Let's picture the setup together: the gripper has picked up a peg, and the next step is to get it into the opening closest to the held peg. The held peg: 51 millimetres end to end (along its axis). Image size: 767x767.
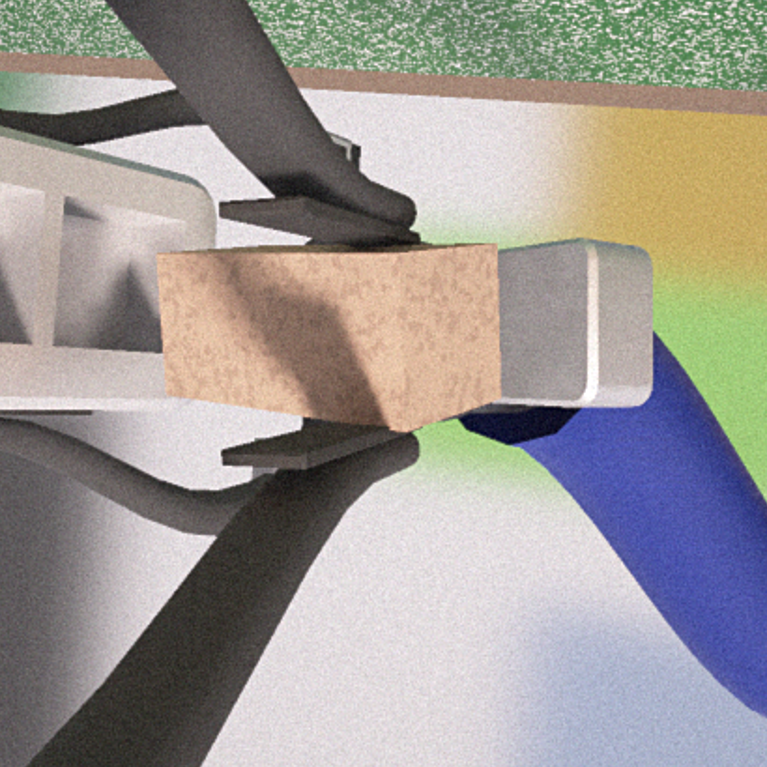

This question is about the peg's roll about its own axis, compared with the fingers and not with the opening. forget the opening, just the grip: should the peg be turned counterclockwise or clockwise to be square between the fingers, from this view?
clockwise

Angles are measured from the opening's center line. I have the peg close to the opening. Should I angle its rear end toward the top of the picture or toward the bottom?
Top

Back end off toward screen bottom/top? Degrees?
Toward screen bottom, 2.6°

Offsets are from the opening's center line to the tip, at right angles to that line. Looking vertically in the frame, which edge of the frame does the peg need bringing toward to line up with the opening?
The top edge

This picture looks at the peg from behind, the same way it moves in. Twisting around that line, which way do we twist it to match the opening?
Clockwise.

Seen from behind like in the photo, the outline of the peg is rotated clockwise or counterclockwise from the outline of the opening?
counterclockwise

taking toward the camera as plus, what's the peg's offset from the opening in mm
-4.0 mm
